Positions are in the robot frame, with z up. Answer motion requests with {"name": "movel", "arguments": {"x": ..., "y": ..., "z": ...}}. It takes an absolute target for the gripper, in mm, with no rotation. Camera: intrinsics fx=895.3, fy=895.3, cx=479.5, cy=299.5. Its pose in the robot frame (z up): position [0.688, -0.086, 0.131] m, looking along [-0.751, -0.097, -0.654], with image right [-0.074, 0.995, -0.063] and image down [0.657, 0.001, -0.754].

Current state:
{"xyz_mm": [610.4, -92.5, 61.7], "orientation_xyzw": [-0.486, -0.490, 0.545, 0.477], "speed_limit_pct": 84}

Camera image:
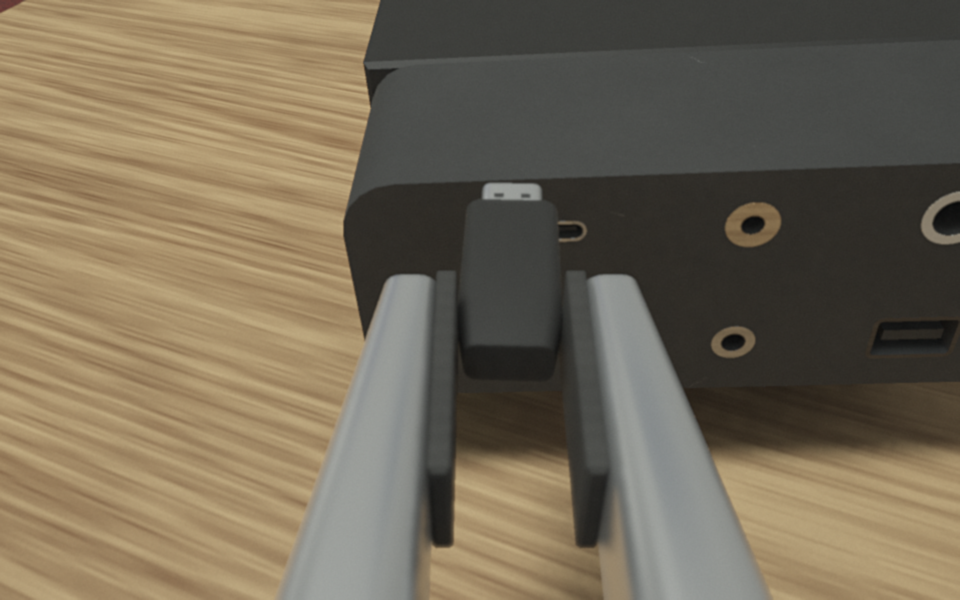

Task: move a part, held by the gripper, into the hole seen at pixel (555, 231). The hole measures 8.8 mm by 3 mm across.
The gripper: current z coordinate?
61.7 mm
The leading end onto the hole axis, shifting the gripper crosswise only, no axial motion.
{"name": "movel", "arguments": {"x": 610.1, "y": -86.2, "z": 47.6}}
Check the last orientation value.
[-0.486, -0.490, 0.545, 0.477]
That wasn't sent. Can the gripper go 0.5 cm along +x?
{"name": "movel", "arguments": {"x": 615.4, "y": -92.5, "z": 61.7}}
